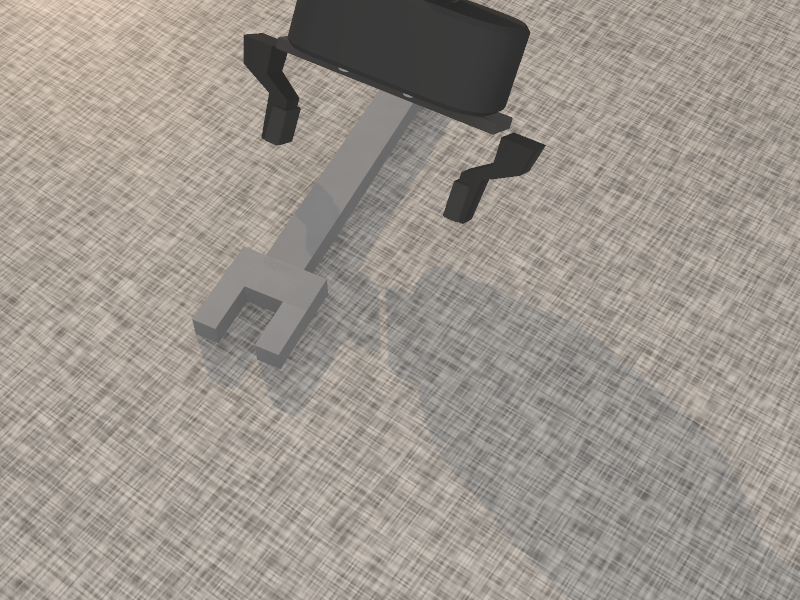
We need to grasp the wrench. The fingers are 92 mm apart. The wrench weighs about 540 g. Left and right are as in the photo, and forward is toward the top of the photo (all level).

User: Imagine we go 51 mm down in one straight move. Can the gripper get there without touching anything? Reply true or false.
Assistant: false
